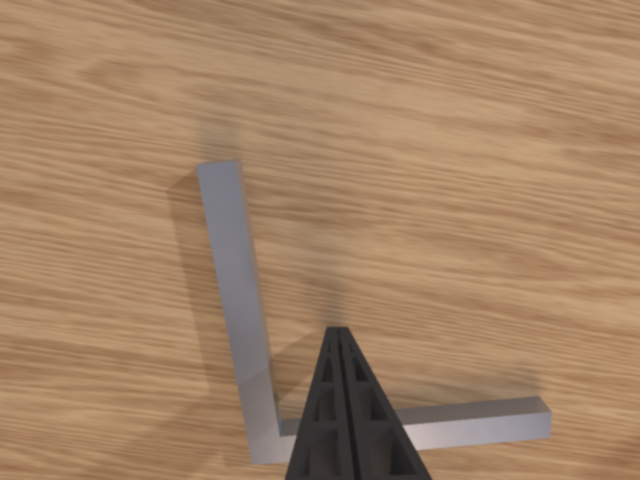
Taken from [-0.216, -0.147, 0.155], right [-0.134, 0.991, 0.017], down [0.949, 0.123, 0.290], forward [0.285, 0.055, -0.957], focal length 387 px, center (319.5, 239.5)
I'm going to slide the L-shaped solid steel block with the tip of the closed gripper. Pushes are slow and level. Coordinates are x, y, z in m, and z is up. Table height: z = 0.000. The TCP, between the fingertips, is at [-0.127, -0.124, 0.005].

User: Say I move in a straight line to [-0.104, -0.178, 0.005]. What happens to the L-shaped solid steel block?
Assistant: It slides, and turns counterclockwise by about 5° (seen from above).
